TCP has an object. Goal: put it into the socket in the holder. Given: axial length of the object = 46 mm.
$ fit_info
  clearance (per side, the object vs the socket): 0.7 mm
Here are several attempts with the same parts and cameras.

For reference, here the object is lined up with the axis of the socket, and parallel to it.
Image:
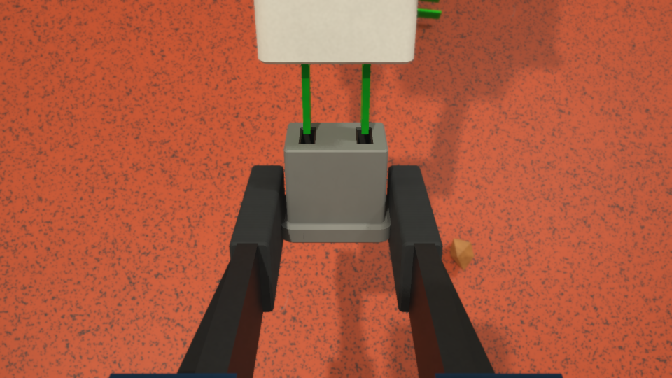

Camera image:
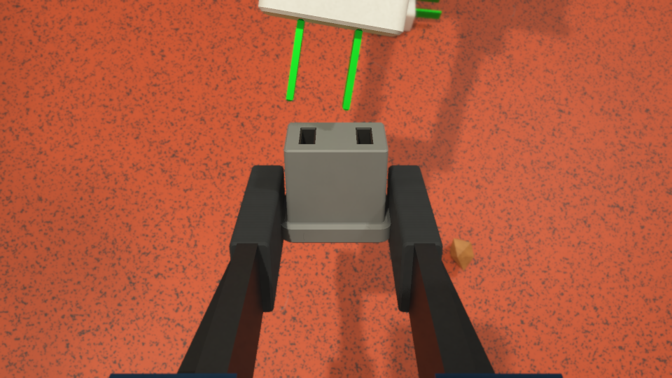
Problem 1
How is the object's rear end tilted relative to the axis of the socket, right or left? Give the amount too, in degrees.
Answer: 10° right
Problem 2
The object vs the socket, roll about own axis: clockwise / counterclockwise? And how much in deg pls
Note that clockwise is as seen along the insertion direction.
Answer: 0°
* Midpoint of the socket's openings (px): (335, 135)
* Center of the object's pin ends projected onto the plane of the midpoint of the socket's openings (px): (318, 126)

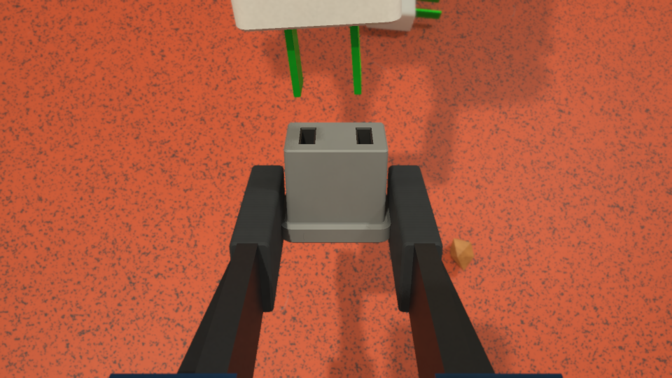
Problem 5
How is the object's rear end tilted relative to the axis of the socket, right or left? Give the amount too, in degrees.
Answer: 5° left
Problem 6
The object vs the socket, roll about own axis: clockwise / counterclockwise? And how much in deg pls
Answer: 3° clockwise
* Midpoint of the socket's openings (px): (335, 135)
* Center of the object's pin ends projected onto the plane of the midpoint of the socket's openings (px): (328, 136)

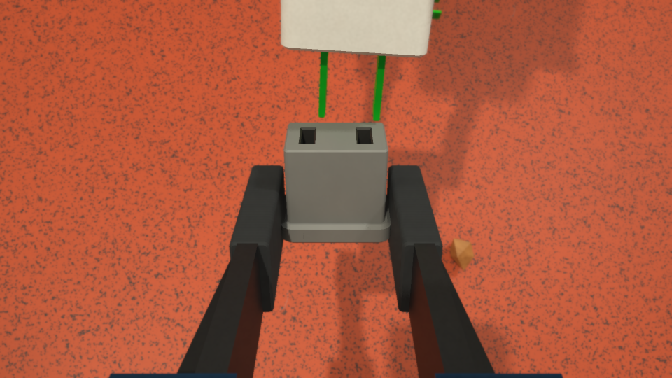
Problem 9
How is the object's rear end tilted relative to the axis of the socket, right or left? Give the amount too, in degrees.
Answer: 3° right
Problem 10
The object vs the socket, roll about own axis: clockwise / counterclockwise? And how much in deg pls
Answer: 2° clockwise
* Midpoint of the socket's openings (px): (335, 135)
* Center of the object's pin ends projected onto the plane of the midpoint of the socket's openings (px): (349, 119)

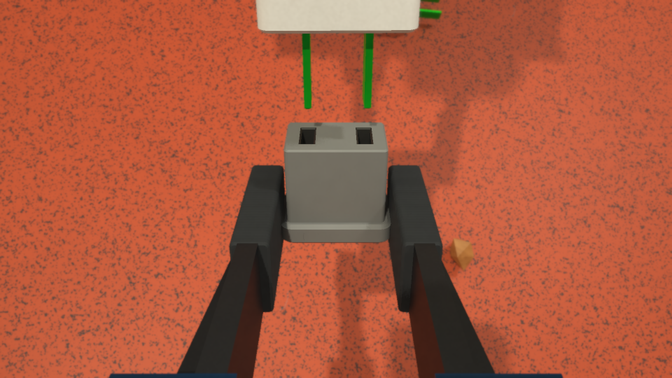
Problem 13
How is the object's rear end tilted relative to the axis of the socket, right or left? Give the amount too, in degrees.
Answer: 0°
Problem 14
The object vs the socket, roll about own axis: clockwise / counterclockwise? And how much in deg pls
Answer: 1° counterclockwise
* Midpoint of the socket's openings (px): (335, 135)
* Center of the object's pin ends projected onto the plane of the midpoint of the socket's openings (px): (337, 135)

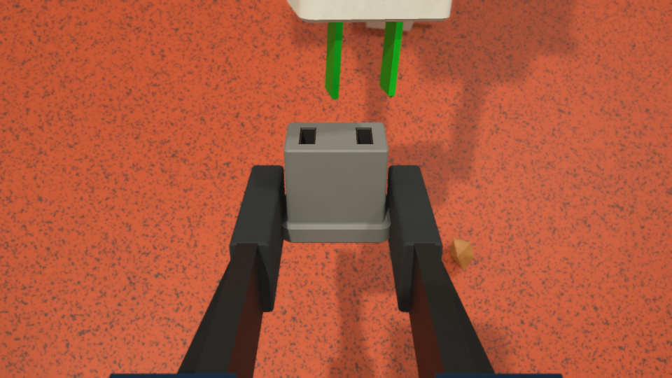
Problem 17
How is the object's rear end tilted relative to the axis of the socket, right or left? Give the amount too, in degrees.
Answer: 3° right
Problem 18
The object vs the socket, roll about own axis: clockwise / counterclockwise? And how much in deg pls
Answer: 14° counterclockwise
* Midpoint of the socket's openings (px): (335, 135)
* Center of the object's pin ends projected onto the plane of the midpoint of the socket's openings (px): (358, 130)

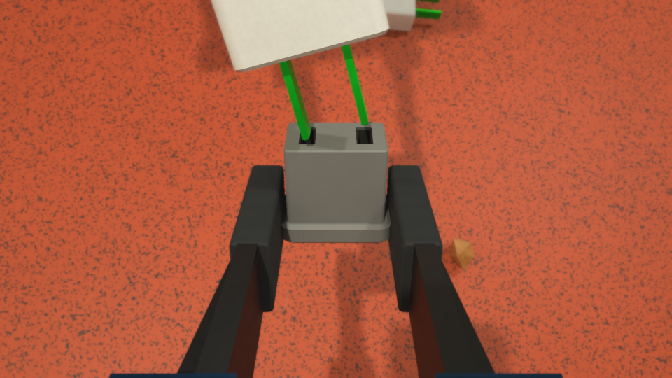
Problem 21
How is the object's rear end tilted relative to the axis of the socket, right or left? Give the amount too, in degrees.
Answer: 15° left
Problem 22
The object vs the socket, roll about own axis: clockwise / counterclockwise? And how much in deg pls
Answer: 0°
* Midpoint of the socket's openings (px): (335, 135)
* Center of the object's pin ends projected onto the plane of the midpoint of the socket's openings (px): (336, 146)

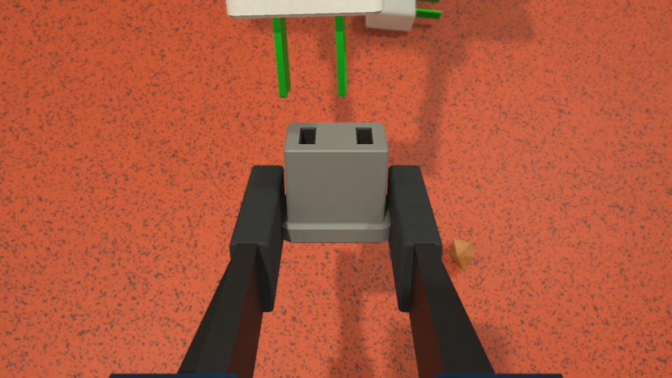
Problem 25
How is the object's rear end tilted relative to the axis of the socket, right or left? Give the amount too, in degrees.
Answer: 2° left
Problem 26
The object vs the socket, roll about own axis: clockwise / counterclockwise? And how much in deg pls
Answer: 5° clockwise
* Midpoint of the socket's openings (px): (335, 135)
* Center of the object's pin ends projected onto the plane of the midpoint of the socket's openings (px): (314, 131)
